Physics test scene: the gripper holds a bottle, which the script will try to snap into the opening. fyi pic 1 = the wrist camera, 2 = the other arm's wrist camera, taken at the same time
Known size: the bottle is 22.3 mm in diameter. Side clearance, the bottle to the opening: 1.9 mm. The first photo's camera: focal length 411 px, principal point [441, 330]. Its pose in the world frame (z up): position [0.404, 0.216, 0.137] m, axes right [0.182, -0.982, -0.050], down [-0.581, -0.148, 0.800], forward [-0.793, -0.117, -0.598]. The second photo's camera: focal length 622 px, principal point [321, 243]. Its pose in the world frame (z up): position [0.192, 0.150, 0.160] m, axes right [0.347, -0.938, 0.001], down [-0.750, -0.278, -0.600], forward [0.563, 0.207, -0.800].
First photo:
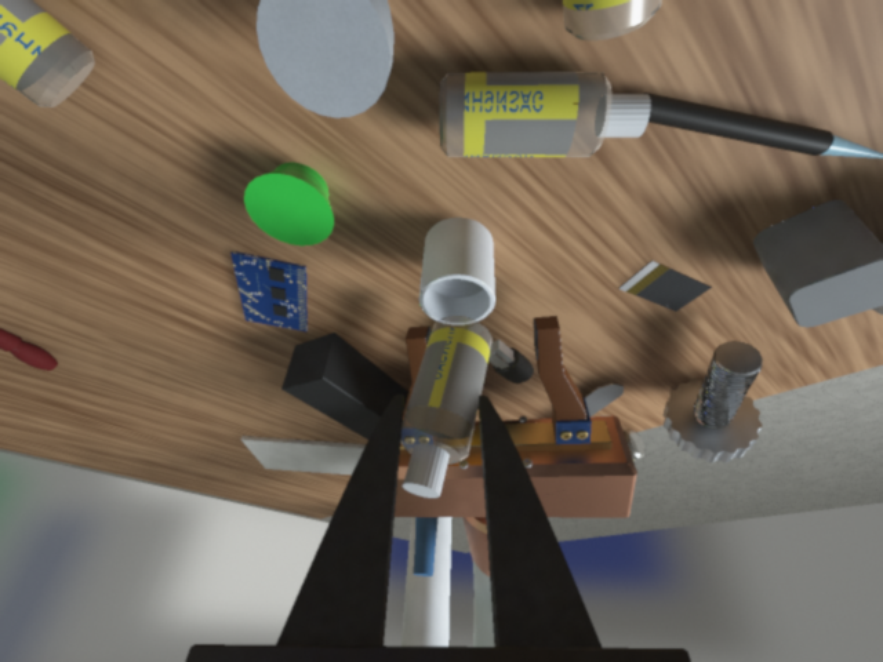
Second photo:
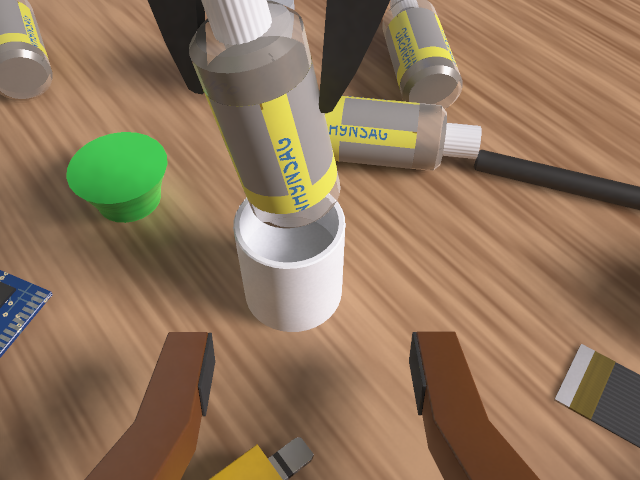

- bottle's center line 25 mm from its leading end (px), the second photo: [271, 119]

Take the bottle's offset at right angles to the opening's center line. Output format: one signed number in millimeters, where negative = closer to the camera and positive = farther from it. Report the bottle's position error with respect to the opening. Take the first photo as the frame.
2.3

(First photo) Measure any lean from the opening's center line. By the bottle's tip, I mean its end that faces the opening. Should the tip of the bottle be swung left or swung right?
It should be swung left.
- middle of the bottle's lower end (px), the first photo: [463, 331]
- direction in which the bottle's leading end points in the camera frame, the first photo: [0.24, -0.77, 0.59]
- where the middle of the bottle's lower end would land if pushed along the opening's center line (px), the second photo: [298, 229]
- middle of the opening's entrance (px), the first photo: [456, 302]
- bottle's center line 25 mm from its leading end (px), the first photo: [447, 389]
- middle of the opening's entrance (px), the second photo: [289, 221]
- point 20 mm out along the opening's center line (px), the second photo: [285, 168]

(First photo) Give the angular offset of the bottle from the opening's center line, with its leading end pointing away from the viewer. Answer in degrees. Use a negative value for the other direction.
1

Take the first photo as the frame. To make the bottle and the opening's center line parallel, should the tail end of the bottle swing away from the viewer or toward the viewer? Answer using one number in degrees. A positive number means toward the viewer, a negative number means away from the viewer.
-1
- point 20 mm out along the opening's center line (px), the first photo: [455, 344]
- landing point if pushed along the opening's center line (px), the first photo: [463, 306]
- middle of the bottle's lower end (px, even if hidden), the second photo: [296, 198]

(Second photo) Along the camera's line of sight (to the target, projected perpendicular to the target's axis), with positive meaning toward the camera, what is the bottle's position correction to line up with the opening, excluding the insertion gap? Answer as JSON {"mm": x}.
{"mm": -2.9}

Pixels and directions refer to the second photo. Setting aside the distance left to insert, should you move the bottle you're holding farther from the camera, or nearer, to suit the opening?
Farther

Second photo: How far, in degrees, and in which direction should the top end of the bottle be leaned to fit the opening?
10° to the right
